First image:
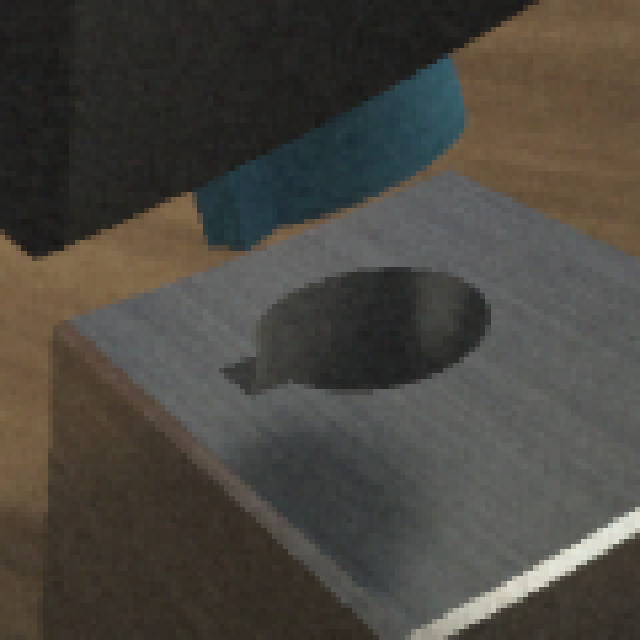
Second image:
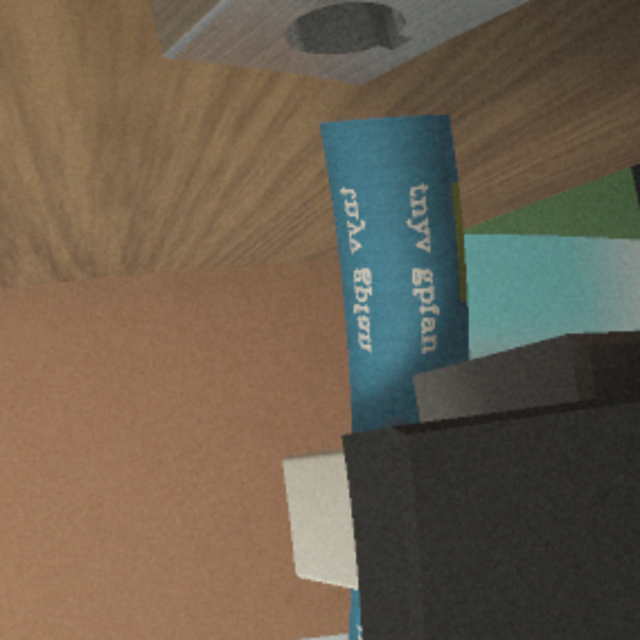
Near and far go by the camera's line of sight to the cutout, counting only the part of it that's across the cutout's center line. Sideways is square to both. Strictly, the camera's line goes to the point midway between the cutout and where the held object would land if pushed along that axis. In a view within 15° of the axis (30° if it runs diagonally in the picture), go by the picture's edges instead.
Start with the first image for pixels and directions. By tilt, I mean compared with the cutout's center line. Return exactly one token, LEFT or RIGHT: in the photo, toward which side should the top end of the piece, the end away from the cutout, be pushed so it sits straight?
RIGHT
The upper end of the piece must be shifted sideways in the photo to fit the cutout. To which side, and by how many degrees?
Right, 16.1°
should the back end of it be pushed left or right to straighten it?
right
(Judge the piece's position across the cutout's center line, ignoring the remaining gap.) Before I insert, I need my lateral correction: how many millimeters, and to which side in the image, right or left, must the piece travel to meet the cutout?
2 mm, right
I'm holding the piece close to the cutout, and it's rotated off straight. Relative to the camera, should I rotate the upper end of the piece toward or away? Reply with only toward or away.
toward
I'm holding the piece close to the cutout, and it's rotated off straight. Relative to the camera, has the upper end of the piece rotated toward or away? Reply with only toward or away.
away
